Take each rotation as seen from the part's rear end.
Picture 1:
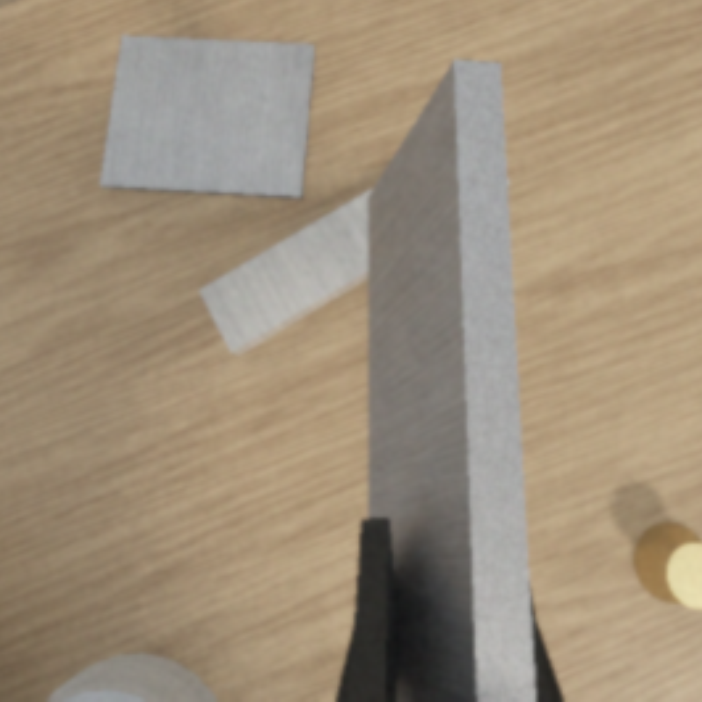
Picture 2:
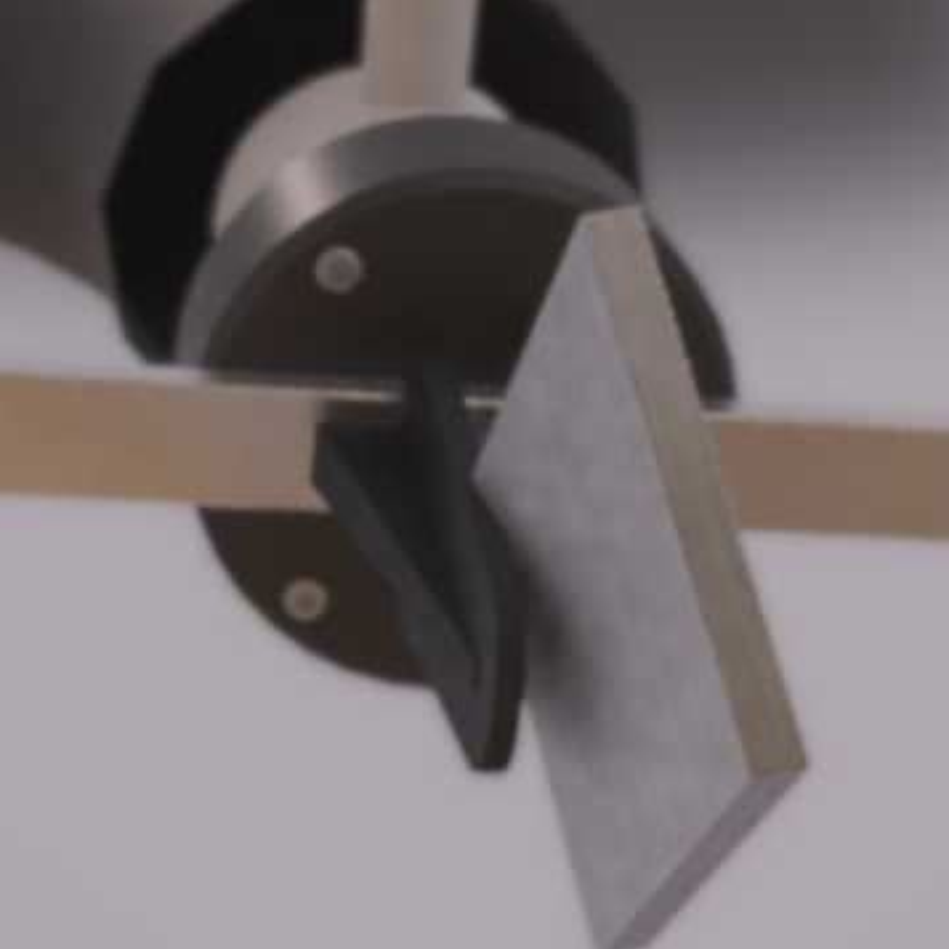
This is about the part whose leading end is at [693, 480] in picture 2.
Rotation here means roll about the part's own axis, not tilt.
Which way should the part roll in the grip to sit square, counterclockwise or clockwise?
counterclockwise
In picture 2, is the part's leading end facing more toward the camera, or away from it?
toward
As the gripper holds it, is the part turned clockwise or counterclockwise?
clockwise
